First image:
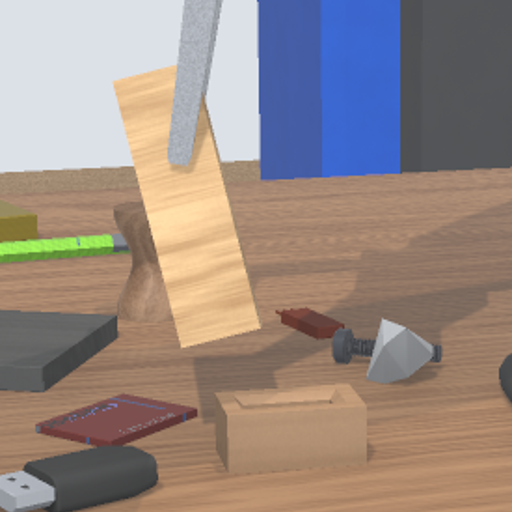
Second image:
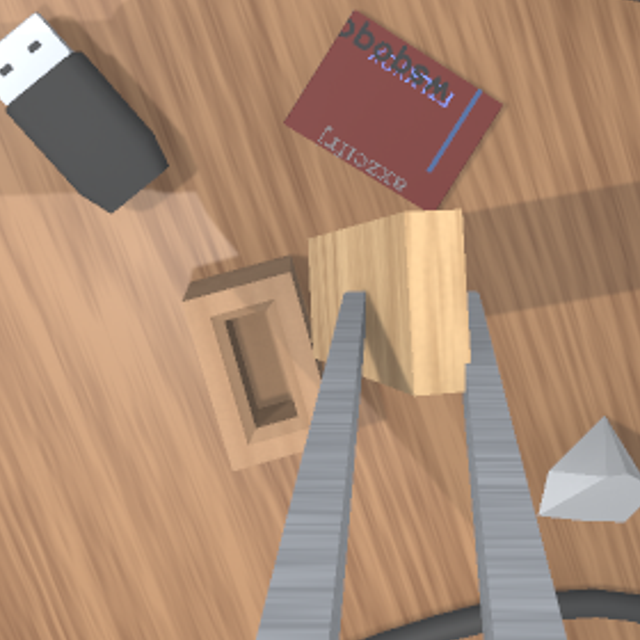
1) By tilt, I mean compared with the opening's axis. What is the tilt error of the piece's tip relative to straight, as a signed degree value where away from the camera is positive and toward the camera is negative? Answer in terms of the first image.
-10.1°
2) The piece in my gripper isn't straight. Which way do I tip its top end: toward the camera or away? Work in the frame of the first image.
Toward the camera.
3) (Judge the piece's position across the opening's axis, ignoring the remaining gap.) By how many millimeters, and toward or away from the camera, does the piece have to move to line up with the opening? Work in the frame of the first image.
12.9 mm toward the camera.
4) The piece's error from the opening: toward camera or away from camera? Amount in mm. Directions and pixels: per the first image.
Away from camera, 12.9 mm.
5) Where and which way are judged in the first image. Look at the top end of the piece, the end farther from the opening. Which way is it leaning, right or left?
Left
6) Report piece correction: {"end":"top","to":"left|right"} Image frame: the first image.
{"end":"top","to":"right"}
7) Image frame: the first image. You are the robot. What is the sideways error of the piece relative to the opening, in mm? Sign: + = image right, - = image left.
-15.1 mm
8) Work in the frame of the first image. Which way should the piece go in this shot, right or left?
It should go right.
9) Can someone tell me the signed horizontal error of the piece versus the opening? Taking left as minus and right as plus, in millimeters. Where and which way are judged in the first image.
-15.1 mm
